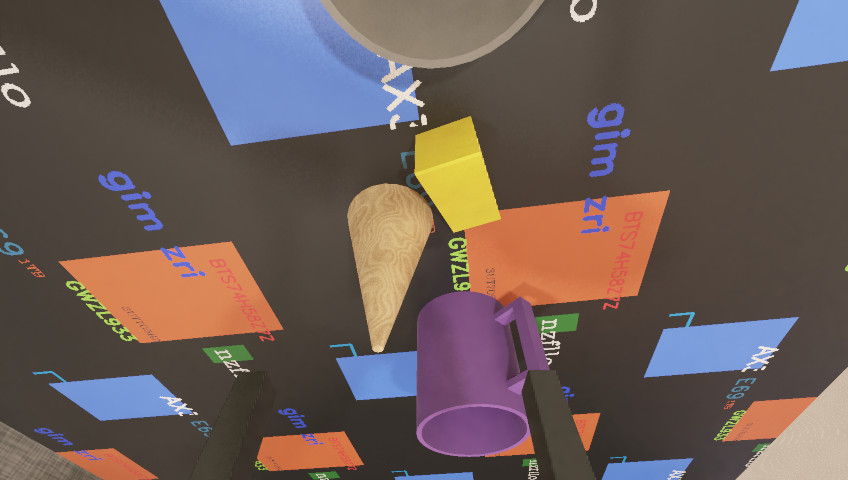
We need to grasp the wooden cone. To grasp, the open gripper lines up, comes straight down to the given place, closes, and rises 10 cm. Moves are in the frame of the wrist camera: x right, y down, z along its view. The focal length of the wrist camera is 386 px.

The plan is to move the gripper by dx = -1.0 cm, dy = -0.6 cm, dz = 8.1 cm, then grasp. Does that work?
Yes

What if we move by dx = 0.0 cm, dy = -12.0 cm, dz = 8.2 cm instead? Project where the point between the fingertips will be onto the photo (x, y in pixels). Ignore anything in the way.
[408, 104]

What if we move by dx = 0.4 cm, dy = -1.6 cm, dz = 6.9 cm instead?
[415, 300]

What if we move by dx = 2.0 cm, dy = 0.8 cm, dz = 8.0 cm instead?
[445, 341]

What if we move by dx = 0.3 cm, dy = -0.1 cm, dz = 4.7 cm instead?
[413, 342]
